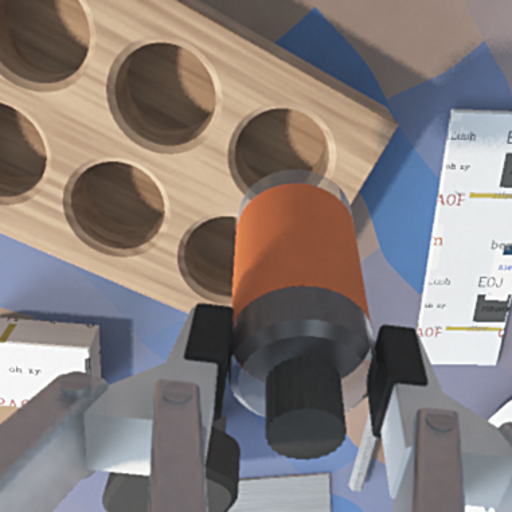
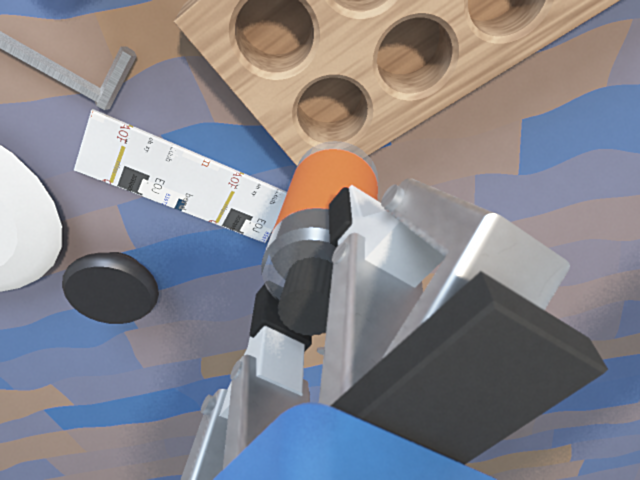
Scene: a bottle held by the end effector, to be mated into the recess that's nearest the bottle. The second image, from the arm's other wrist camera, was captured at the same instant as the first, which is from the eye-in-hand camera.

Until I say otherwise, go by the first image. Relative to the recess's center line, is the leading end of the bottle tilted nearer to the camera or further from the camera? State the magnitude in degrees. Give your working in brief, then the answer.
Leading end at (294, 216)
50 mm back along its center line: (302, 361)
If it were straight, that would be at (304, 317)
The difference has a component of 46.5 px further from the camera
At about 4.6 px/mm, that's 46.5 / 4.6 = 10.1 mm
Its back end leans asin(10.1 / 50) = 12° that way, so its leading end points nearer to the camera
Answer: 12 degrees nearer
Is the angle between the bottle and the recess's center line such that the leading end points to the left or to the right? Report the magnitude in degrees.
1 degree right
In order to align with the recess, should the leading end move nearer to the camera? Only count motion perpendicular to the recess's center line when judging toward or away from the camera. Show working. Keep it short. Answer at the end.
The first image: leading end at (294, 216), recess at (282, 158)
The second image: leading end at (337, 177), recess at (332, 114)
Let g be the gap along the axis, d the offset away from the first image's camera, and s the offset to the right in the first image
s ≈ 2.1 mm
In the first image it looks 13.8 mm out along the axis: 0.28 g + 0.96 d - 0.02 s = 13.8
In the second image it looks 20.6 mm out along the axis: 0.43 g - 0.49 d + 0.76 s = 20.6
Solving: g = 45.5 mm, d = 1.1 mm
Answer: yes
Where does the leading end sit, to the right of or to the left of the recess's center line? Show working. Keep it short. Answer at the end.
Leading end at (294, 216), recess at (282, 158)
Gap along the axis ≈ 45.1 mm
Pushed straight in, it lands at (289, 161)
Its miss has a component of 7.1 px to the right
Scale that way ≈ 3.3 px/mm
Offset = 7.1 / 3.3 = 2.2 mm
Answer: right
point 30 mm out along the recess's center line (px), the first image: (284, 191)
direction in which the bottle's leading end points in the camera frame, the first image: [-0.04, -0.67, 0.74]
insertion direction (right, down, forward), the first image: [-0.04, -0.50, 0.86]
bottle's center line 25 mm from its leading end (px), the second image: (328, 215)
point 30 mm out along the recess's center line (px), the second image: (339, 151)
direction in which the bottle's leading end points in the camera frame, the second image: [0.12, -0.55, 0.82]
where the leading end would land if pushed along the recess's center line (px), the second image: (328, 117)
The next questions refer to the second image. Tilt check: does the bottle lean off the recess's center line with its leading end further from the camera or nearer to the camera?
further
